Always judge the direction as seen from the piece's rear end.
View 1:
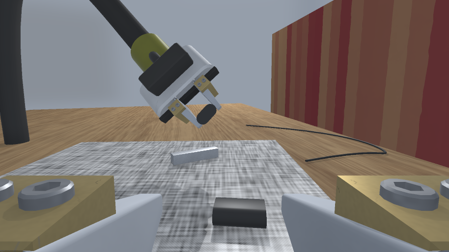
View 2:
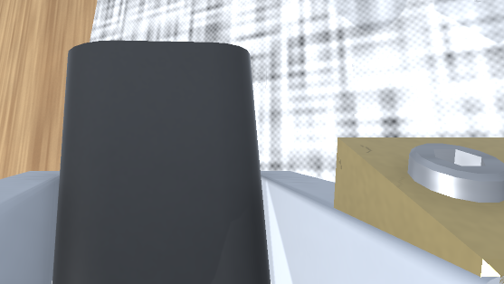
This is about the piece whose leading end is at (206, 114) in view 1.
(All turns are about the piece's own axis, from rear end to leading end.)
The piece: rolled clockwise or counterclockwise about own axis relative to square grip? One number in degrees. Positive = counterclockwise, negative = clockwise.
-4
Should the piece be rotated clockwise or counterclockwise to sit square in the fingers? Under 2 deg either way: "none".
counterclockwise
